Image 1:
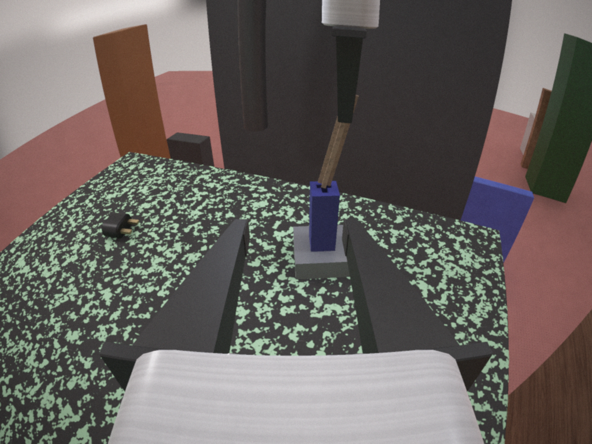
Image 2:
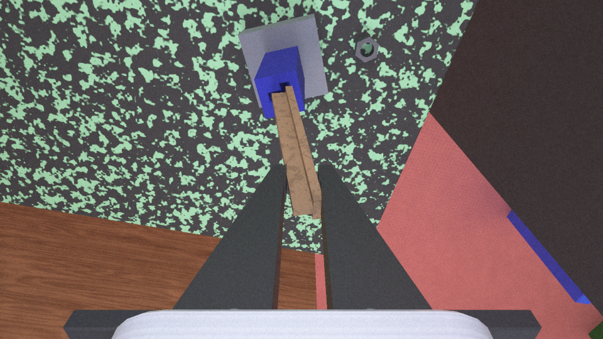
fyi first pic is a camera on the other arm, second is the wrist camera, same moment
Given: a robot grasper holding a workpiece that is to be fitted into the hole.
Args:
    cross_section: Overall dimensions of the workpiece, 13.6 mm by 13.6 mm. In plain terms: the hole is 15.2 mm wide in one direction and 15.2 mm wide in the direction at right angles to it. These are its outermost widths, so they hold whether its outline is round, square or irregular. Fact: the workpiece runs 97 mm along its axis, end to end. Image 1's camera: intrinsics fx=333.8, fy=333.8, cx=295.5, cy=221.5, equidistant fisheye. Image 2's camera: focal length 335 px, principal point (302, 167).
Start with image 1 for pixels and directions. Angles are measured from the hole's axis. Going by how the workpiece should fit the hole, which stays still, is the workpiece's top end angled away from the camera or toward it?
The top end is angled 9 degrees away from the camera.
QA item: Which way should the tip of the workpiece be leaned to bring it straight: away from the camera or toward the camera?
The tip should be leaned 9° away from the camera.
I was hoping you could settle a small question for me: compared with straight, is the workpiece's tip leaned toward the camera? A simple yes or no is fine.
Yes
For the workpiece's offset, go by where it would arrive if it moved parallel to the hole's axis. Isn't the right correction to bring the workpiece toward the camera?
Yes
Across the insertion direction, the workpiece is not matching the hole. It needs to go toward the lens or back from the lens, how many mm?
Toward the lens, 1.5 mm.
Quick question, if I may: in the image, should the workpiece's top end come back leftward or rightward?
It should come back 14° leftward.
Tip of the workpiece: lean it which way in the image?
Right
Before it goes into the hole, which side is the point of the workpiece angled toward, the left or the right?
It's angled toward the left.
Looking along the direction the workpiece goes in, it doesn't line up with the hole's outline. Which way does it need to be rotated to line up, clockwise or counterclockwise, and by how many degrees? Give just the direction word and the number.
counterclockwise 12
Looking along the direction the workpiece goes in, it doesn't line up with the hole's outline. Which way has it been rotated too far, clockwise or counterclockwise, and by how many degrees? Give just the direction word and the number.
clockwise 12
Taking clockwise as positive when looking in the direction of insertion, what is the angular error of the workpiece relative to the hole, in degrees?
12°
